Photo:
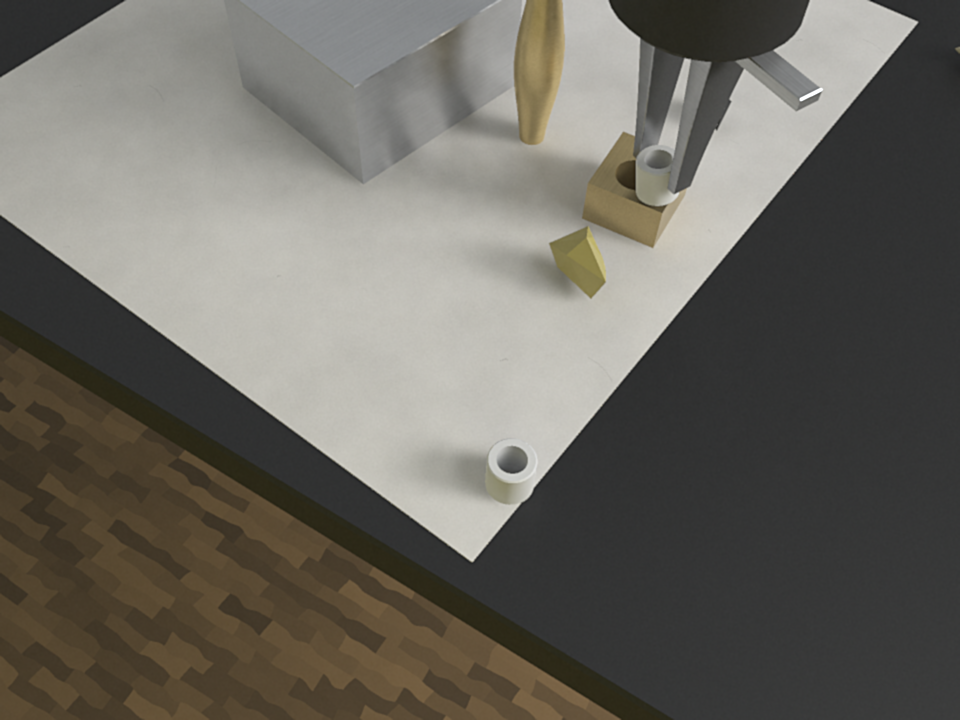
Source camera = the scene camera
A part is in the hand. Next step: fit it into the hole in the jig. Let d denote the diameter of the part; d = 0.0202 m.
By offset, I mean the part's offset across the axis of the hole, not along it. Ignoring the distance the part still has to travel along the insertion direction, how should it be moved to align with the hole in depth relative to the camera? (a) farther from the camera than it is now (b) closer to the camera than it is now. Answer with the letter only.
a

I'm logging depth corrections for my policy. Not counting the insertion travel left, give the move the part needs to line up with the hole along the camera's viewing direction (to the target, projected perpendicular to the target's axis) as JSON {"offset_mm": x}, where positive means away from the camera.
{"offset_mm": 9.8}

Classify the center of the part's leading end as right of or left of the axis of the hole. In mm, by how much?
right, 11.5 mm

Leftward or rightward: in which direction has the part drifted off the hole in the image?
Rightward

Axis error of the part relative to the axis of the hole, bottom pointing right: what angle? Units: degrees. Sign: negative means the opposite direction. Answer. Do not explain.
9
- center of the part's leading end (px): [657, 190]
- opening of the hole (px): [636, 175]
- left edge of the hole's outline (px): [615, 170]
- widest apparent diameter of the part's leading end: 43 px
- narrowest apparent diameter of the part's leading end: 30 px
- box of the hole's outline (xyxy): [615, 160, 657, 190]
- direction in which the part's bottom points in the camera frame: [0.12, 0.58, 0.81]
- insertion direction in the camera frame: [-0.03, 0.56, 0.83]
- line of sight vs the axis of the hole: 46°
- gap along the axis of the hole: 2.7 mm
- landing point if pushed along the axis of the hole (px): [656, 194]
